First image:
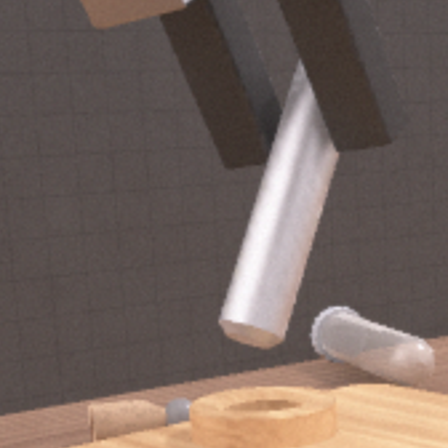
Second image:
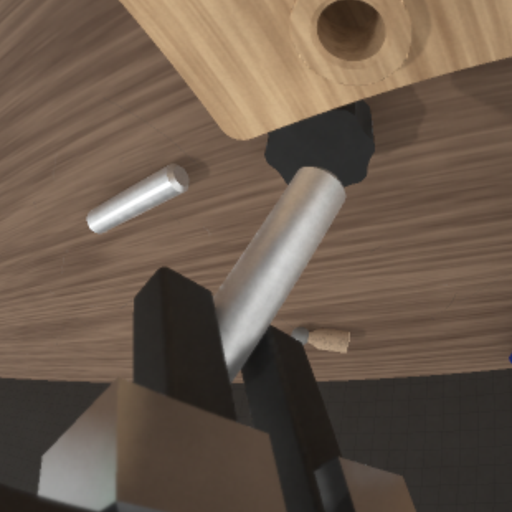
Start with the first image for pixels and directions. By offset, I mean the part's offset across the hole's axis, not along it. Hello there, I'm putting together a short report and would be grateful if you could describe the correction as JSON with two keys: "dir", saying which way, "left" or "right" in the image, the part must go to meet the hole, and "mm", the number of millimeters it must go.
{"dir": "right", "mm": 2.0}
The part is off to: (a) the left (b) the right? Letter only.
a
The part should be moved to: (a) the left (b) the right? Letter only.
b
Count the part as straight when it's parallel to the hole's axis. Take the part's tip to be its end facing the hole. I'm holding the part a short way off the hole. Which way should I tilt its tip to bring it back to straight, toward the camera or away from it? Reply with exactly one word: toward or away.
away
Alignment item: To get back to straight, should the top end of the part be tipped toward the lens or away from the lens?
The top end should be tipped 19° toward the lens.
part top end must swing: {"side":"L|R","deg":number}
{"side":"L","deg":20}
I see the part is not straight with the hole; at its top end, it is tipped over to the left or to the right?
It is tipped to the right.
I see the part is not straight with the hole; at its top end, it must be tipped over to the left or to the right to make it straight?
It must be tipped to the left.
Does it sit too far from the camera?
Yes.
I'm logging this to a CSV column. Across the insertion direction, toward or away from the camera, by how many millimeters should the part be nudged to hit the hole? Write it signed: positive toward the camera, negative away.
35.6
